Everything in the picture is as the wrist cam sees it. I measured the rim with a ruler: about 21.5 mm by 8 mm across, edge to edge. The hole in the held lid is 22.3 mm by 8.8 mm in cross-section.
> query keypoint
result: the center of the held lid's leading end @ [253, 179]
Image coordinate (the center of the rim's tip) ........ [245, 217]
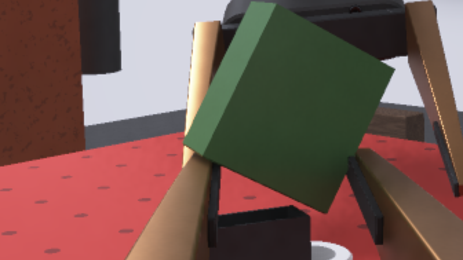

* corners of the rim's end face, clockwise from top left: [180, 219], [292, 204], [310, 215], [193, 231]
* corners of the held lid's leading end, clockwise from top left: [181, 143], [298, 198], [326, 215], [201, 157]
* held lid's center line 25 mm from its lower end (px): [314, 53]
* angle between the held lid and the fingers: 102°
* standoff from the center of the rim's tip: 6.4 mm
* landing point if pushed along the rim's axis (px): [254, 214]
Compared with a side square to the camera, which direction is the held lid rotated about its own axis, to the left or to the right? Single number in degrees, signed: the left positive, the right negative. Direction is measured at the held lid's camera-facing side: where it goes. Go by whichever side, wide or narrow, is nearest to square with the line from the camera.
-24
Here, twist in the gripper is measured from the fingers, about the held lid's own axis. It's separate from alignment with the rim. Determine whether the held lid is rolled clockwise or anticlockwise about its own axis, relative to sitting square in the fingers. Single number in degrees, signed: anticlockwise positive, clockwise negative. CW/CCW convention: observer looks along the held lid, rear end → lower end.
22
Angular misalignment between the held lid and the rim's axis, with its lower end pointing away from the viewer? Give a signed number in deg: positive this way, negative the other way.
-11
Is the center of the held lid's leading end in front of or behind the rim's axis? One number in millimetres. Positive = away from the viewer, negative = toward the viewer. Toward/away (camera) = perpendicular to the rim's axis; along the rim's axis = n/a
1.9
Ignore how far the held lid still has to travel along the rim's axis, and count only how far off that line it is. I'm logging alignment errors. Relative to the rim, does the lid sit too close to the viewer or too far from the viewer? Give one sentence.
It sits too far from the viewer.
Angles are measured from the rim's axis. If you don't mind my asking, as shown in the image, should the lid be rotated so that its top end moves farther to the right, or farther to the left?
Its top end should move 28° farther to the left.
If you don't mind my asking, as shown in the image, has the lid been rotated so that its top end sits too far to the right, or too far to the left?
Its top end sits 28° too far to the right.
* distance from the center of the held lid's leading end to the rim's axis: 2.5 mm
